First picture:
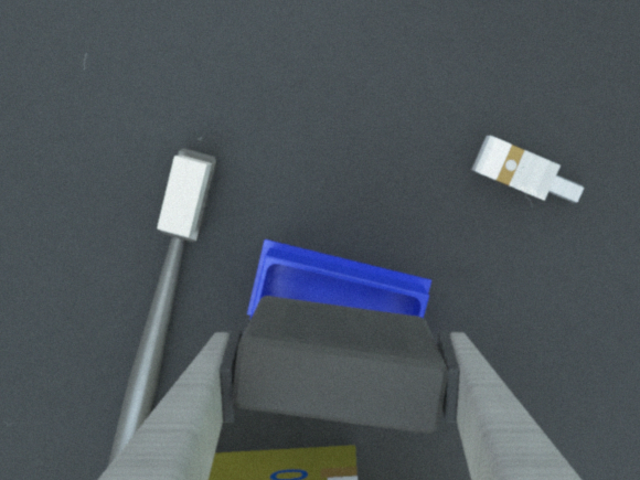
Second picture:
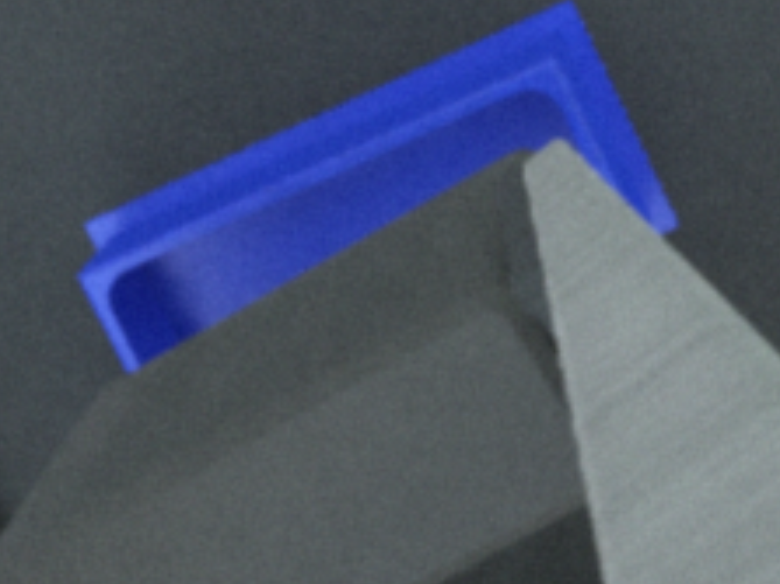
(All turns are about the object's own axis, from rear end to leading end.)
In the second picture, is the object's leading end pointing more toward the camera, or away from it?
away
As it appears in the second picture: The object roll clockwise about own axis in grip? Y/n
yes
